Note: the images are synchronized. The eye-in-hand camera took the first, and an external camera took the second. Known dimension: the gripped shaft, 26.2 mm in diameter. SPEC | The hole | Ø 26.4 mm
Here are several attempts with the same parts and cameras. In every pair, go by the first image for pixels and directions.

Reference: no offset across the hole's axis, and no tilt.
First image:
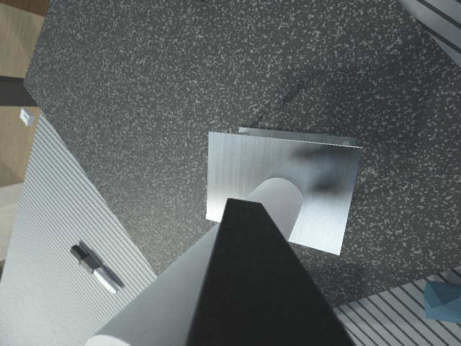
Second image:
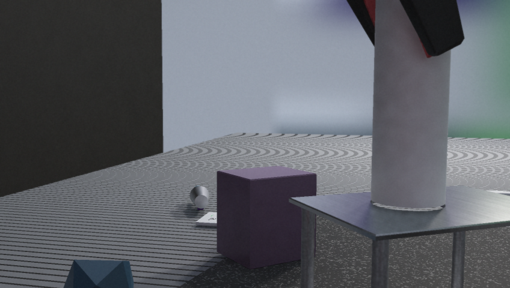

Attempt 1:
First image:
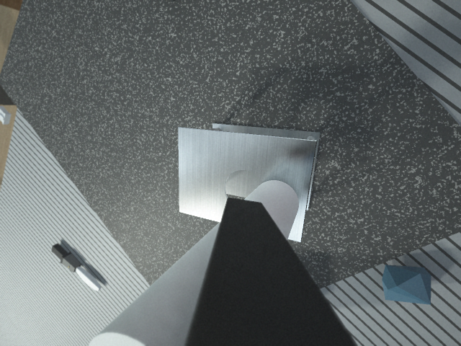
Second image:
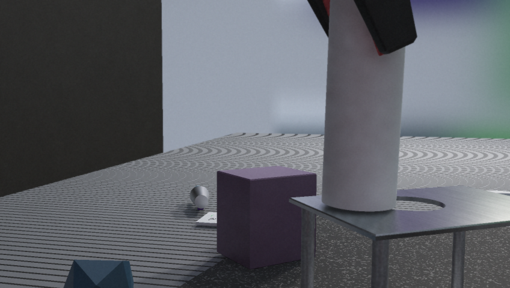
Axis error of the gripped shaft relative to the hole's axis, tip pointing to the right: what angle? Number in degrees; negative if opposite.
1
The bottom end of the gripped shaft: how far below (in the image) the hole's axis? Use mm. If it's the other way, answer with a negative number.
3.8
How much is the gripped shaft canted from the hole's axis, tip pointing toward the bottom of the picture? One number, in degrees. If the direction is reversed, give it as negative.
2
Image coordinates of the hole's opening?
(244, 191)
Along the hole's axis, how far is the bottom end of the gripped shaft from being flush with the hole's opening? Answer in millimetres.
1.1 mm

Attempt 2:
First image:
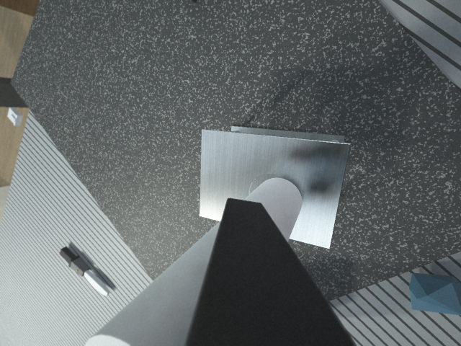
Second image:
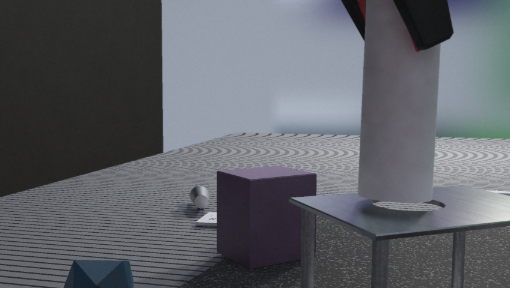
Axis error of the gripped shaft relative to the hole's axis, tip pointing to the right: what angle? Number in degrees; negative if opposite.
2
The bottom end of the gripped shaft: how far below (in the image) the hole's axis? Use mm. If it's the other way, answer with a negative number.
1.1
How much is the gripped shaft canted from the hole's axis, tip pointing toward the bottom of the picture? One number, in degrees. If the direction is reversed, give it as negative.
-1
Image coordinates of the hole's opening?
(270, 195)
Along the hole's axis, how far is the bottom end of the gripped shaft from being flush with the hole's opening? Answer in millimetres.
2.7 mm

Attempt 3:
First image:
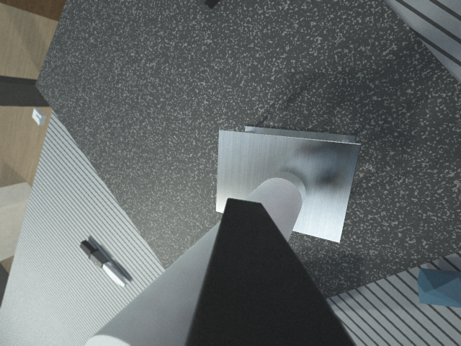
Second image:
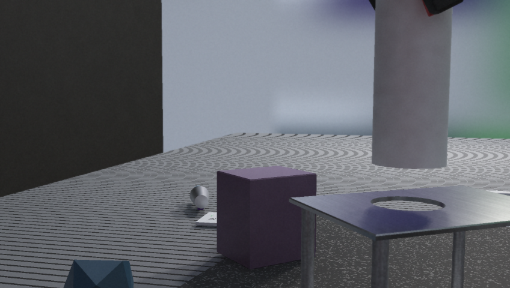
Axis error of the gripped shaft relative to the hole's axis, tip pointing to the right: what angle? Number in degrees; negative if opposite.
0
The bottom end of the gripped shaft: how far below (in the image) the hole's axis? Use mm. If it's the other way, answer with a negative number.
0.0
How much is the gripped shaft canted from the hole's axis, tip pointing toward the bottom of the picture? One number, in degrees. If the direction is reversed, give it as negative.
0
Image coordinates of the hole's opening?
(283, 192)
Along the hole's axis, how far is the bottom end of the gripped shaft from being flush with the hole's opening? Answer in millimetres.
14.5 mm

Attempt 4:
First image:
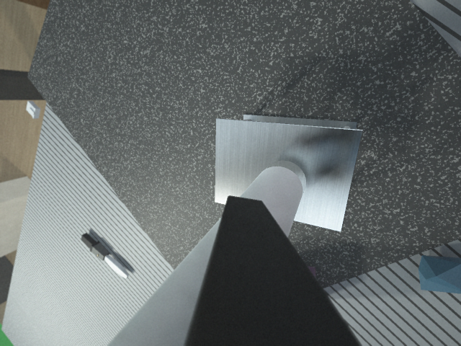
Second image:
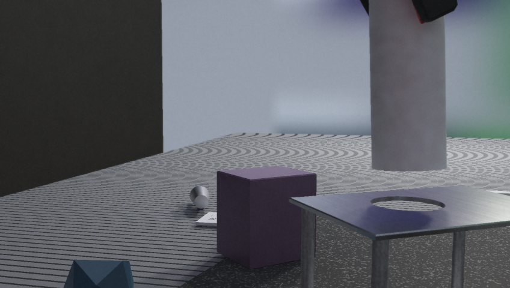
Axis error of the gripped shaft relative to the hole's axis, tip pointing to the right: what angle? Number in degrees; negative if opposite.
0
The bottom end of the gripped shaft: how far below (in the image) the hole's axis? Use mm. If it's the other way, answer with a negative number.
0.0
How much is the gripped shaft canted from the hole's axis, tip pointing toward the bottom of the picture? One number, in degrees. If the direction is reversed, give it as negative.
-4
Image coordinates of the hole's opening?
(283, 181)
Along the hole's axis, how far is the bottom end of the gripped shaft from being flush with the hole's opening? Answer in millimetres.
13.0 mm

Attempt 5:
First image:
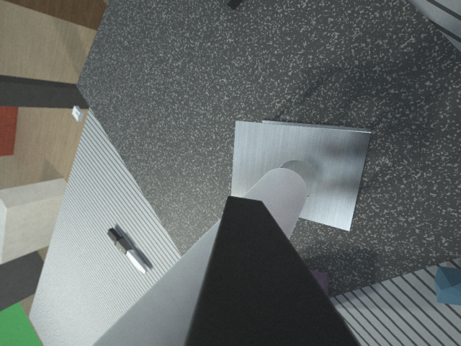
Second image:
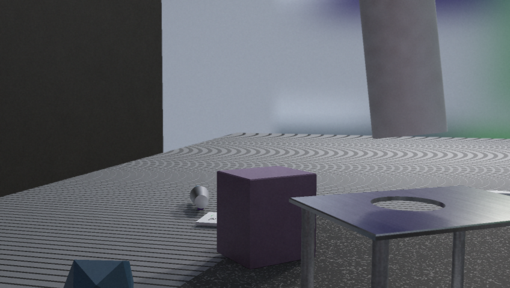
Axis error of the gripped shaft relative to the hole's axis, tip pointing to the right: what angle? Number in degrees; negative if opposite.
-3
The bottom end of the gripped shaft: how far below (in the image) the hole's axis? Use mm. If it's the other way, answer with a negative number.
-0.1
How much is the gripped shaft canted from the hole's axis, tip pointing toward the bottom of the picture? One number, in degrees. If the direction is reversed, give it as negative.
-7
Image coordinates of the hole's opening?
(295, 180)
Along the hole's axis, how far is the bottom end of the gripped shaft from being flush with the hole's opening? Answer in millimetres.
25.1 mm
